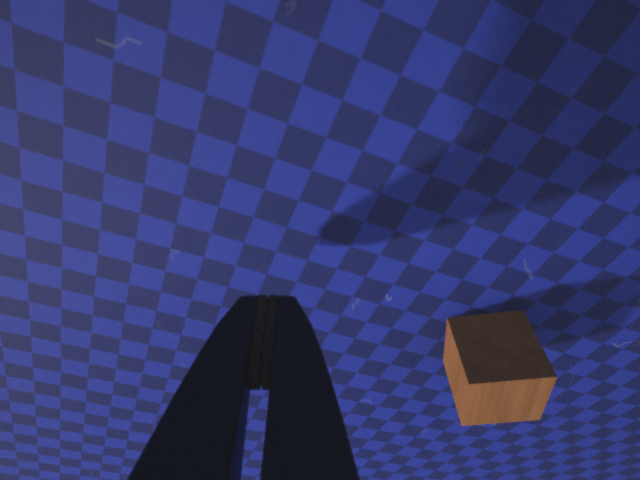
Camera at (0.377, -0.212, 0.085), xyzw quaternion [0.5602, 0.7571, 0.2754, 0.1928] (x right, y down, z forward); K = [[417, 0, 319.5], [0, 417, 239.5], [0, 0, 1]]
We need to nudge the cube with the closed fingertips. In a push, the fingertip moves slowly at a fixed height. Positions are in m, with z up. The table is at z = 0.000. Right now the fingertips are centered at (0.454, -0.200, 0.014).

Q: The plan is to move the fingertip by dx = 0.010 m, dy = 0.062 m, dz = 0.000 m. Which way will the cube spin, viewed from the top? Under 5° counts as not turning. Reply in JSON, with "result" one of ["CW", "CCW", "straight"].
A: {"result": "CW"}
